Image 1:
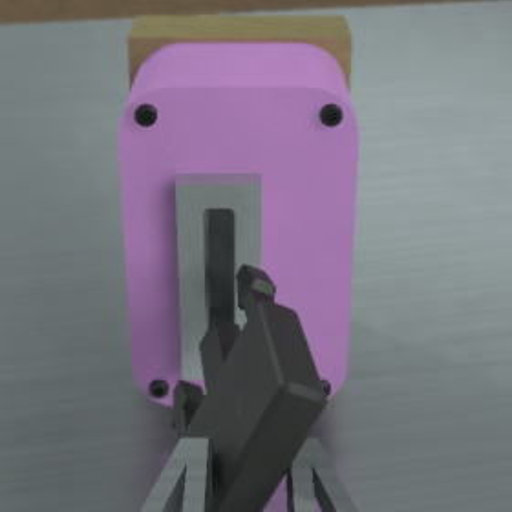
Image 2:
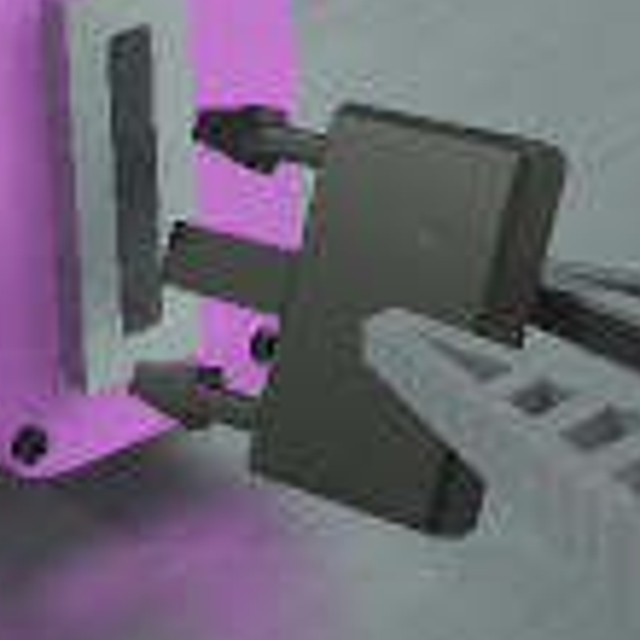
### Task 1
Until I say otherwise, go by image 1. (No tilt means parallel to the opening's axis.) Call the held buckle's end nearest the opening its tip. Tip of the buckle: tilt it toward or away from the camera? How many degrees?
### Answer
Toward, 4°
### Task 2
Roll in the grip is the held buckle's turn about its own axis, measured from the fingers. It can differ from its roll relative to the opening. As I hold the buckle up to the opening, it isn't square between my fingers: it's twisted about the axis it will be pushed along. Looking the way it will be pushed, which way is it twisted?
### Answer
Clockwise
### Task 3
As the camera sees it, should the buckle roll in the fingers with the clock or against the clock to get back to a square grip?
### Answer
against the clock
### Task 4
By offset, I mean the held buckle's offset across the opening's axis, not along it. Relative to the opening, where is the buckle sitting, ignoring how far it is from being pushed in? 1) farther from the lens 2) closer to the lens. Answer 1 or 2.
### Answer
1
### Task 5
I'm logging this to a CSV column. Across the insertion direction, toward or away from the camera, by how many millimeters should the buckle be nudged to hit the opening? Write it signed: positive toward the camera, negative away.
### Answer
5.9
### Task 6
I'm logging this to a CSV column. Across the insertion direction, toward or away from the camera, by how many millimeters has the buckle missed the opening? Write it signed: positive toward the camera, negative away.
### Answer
-5.9
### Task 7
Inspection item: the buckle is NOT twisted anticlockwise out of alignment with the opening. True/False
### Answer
True
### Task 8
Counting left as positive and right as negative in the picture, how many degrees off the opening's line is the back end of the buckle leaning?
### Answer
-8°
